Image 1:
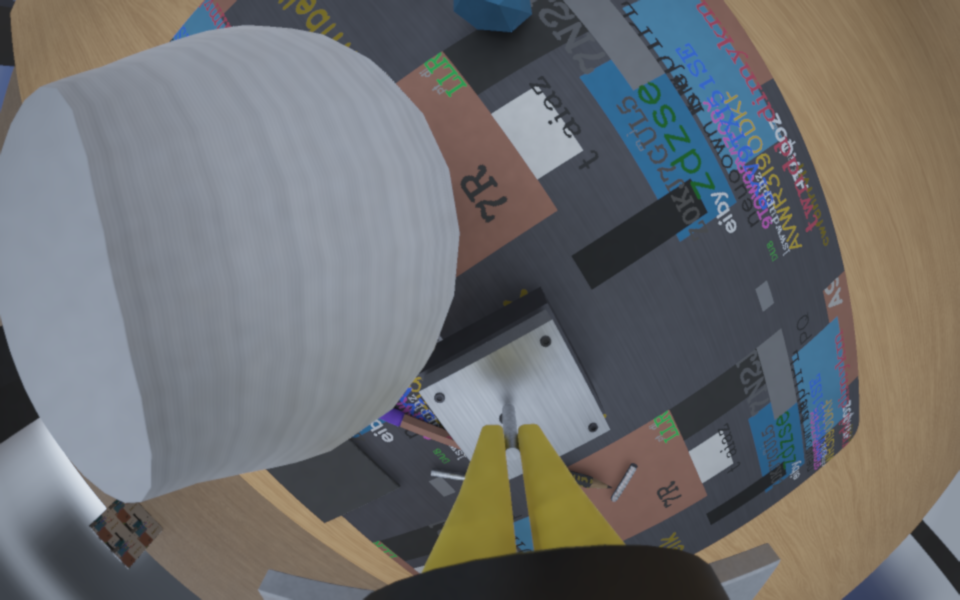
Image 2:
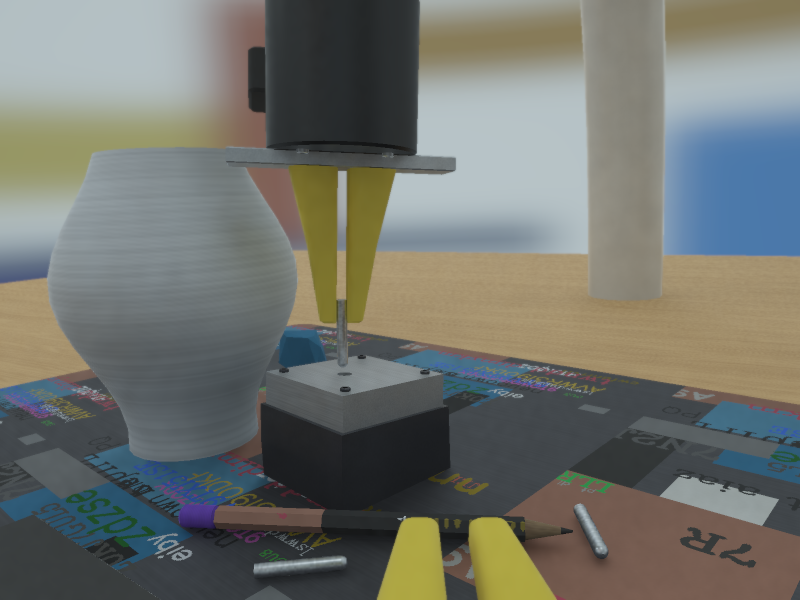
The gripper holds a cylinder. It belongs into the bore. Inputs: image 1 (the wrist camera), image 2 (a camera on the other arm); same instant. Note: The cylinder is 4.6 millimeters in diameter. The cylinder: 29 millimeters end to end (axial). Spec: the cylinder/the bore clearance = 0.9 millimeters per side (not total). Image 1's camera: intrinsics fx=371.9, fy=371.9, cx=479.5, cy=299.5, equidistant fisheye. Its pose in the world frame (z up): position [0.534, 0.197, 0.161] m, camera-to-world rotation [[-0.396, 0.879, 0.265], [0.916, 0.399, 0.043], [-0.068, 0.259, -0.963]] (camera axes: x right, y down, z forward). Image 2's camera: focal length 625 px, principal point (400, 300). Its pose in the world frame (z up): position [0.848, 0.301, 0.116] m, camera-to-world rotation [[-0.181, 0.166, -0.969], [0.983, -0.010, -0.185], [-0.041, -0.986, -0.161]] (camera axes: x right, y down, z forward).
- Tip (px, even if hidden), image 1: (508, 406)
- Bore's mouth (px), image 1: (507, 418)
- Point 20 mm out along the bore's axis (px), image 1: (510, 449)
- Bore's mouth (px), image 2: (344, 374)
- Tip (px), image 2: (342, 367)
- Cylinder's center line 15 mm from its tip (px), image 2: (342, 332)
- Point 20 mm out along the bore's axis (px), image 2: (344, 326)
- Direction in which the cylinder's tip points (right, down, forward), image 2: [0.01, 0.99, 0.12]
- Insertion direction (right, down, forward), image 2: [-0.01, 0.99, 0.11]
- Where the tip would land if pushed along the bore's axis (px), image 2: (342, 370)
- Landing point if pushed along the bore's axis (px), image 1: (508, 404)
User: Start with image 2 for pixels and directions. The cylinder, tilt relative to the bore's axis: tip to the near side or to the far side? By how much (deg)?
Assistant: 0°
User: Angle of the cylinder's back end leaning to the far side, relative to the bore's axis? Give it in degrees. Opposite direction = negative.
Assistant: 0
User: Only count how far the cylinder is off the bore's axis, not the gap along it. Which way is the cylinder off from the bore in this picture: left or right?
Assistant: left
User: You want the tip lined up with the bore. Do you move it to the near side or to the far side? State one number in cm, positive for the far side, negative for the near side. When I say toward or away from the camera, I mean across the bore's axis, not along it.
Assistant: -0.60
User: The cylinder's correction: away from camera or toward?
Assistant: Toward the camera.
